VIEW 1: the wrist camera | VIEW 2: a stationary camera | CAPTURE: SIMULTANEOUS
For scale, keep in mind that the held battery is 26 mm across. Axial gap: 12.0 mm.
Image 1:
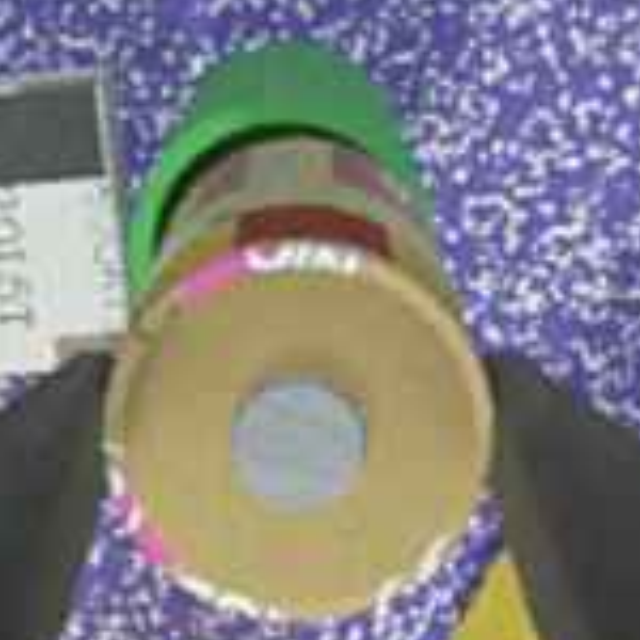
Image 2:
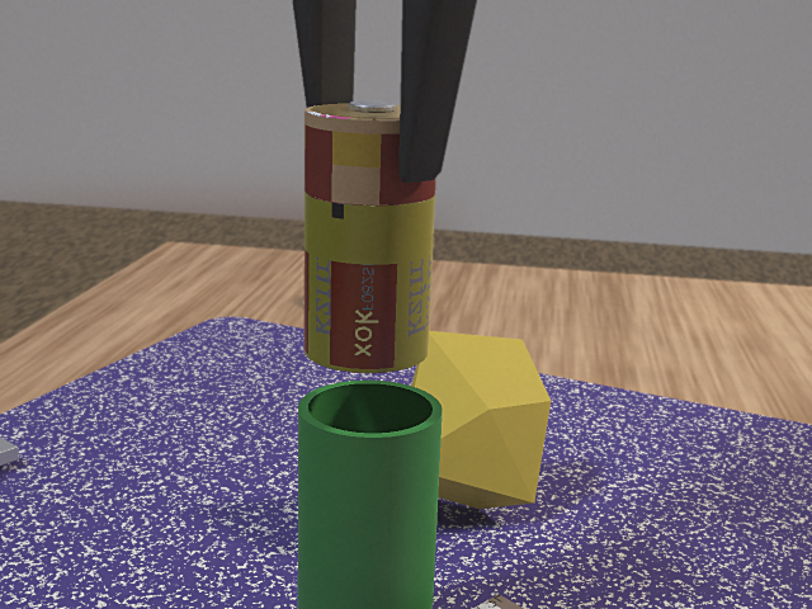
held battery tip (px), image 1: (300, 279)
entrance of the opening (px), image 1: (284, 255)
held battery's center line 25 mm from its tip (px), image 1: (299, 346)
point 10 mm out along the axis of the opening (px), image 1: (283, 277)
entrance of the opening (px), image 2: (370, 406)
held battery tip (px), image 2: (366, 351)
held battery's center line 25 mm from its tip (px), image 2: (368, 235)
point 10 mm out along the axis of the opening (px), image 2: (371, 362)
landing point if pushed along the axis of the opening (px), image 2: (364, 404)
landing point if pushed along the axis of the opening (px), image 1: (300, 253)

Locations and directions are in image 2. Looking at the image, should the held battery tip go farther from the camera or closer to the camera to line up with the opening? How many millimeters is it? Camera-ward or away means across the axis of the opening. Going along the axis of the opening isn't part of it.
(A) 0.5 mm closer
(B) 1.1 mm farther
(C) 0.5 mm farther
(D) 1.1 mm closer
D

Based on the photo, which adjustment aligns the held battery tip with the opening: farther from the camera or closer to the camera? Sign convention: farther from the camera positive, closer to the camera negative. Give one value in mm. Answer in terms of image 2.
-1.1

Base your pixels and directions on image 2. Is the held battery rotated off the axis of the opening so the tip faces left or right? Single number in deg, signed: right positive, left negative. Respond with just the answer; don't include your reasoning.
0.0

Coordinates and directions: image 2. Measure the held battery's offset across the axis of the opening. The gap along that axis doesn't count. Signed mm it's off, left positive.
1.2 mm

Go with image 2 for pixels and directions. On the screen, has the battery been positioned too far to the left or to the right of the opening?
It has been positioned too far to the left.

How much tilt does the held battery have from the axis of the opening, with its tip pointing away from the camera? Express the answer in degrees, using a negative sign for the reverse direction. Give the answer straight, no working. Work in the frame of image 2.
0.3

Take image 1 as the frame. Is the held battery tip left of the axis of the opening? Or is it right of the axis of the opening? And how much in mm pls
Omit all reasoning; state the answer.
1.6 mm right
